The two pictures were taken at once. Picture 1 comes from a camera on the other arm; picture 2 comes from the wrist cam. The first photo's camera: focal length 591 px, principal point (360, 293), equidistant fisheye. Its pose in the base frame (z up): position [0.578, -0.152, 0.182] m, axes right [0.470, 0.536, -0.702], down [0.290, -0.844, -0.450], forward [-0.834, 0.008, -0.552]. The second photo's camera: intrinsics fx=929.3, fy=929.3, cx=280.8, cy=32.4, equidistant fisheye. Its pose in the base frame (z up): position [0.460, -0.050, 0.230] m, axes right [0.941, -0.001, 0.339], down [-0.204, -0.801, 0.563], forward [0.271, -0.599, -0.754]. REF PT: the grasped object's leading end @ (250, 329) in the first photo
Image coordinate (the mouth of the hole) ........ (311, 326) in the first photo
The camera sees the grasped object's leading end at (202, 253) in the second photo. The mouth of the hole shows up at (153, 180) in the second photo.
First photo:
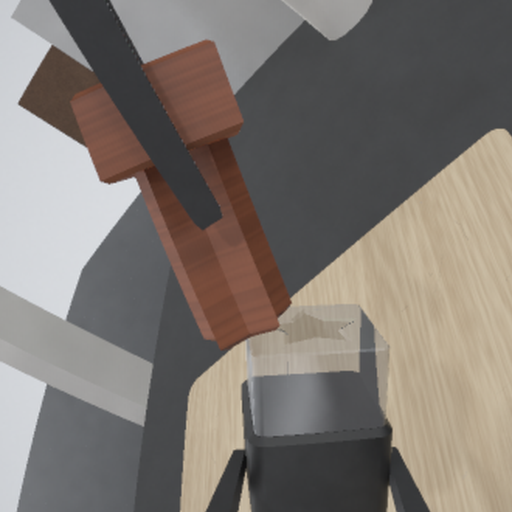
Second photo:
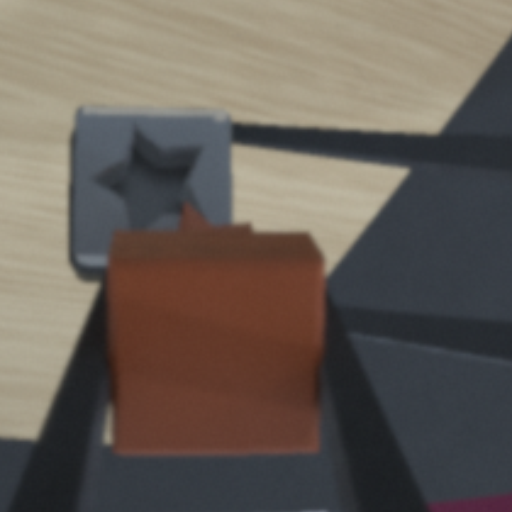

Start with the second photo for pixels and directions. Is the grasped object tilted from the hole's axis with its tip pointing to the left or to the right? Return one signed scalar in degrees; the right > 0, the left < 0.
3
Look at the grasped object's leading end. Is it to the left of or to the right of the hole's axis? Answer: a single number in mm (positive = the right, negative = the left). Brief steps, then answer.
Tip at (202, 253), hole at (153, 180)
Gap along the axis ≈ 2.9 mm
Pushed straight in, it lands at (200, 255)
Its miss has a component of 49.6 px to the right
Scale that way ≈ 5.94 px/mm
Offset = 49.6 / 5.94 = 8.4 mm
Final answer: 8.4
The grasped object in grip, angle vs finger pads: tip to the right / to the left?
Left
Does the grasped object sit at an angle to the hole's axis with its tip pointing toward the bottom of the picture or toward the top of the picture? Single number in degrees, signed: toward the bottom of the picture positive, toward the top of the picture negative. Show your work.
Tip at (202, 253)
30 mm back along its center line: (209, 310)
If it were straight, that would be at (224, 230)
The difference has a component of 79.2 px toward the bottom of the picture
At about 7.44 px/mm, that's 79.2 / 7.44 = 10.6 mm
Its tail end leans asin(10.6 / 30) = 21° that way, so its tip points toward the top of the picture
Final answer: -21
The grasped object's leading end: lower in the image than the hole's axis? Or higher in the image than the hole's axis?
Lower
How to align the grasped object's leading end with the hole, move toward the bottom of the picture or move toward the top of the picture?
Up
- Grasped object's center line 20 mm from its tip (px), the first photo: (208, 230)
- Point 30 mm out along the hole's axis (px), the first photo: (313, 177)
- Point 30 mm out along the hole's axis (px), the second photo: (163, 140)
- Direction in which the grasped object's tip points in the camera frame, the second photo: [-0.11, -0.02, 0.99]
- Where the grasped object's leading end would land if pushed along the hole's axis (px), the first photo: (250, 344)
